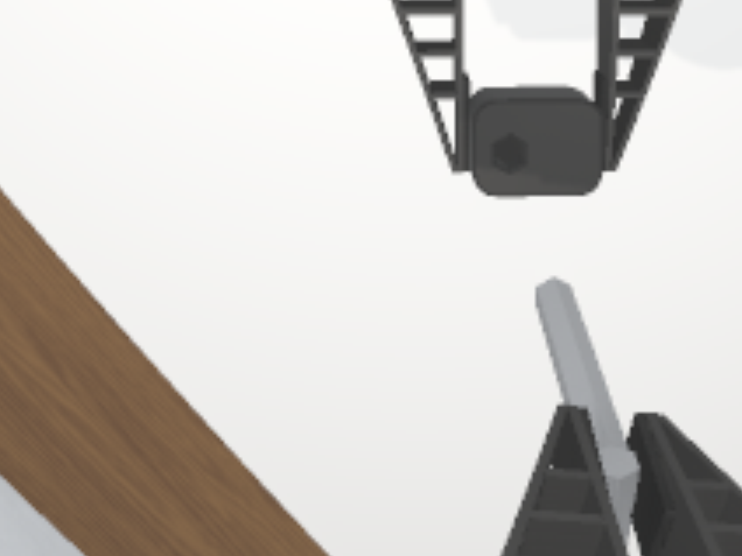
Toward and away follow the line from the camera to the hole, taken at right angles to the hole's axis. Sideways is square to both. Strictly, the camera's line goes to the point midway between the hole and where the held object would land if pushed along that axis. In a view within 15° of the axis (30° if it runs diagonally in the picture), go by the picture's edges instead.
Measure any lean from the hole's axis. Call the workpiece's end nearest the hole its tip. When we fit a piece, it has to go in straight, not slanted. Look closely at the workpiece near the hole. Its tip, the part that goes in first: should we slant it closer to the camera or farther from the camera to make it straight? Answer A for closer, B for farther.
B
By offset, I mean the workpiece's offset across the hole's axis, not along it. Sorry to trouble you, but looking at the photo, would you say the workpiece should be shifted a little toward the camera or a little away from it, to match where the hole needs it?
toward
